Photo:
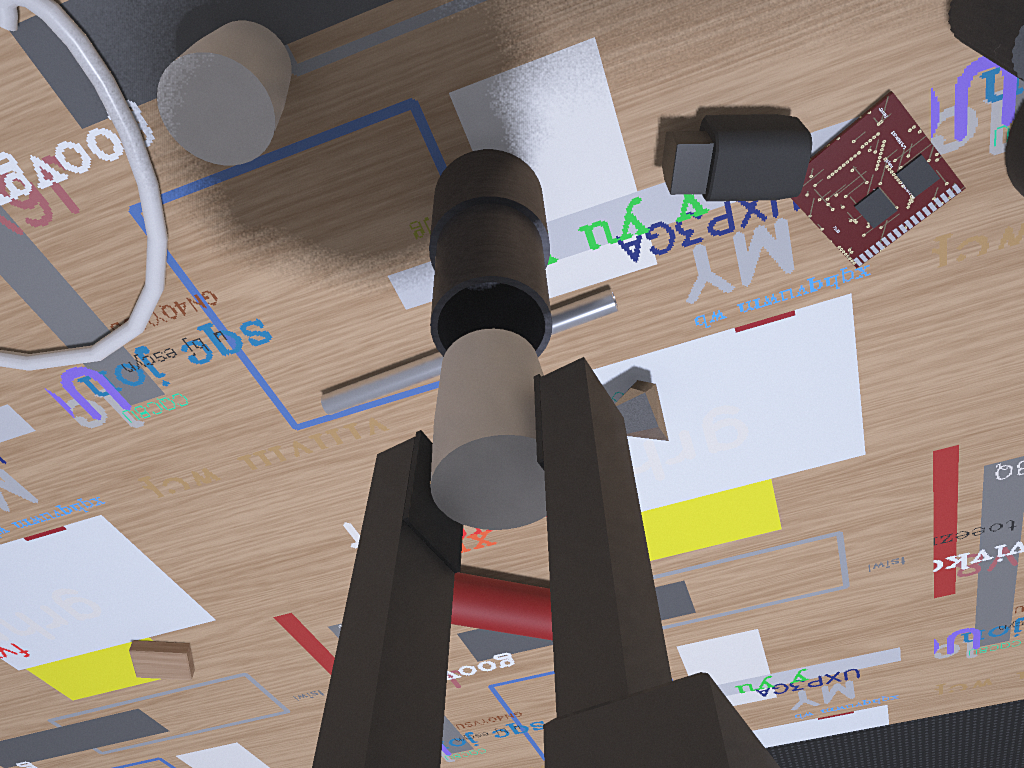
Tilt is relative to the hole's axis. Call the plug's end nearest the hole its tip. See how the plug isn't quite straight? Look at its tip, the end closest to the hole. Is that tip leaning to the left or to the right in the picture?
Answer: Left
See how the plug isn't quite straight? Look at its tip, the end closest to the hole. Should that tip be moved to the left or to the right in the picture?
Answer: Right
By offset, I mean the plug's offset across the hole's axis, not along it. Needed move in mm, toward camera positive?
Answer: -1.0 mm
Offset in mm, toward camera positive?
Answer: 1.0 mm
